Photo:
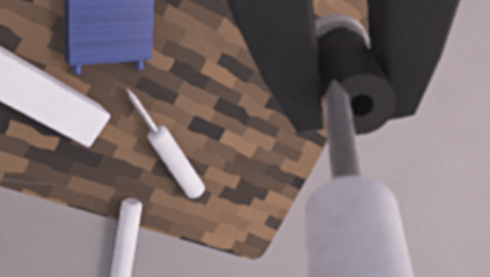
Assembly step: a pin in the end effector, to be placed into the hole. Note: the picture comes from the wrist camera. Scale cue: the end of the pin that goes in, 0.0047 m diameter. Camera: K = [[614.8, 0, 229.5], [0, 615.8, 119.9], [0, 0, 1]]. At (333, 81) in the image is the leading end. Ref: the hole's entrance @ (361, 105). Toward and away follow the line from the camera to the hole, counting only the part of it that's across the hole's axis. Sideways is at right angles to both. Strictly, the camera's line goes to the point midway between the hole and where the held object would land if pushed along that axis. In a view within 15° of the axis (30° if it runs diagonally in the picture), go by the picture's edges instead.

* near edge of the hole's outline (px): (357, 95)
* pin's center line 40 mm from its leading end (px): (351, 218)
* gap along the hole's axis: 1.0 mm
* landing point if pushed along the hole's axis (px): (333, 79)
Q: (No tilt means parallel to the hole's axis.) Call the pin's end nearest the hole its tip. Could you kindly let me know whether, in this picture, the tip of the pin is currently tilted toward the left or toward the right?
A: The tip is tilted toward the right.
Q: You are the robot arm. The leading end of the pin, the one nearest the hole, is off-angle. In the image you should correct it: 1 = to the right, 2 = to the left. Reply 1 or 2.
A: 2
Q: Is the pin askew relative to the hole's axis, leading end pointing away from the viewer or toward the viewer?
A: toward
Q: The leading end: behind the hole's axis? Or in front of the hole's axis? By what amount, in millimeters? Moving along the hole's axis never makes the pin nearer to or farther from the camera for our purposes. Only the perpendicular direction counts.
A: in front, 8.1 mm
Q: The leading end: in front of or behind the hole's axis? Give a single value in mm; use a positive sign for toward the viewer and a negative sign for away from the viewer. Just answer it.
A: 8.1
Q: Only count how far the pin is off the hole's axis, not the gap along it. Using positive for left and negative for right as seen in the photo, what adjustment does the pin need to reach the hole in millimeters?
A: -3.1 mm
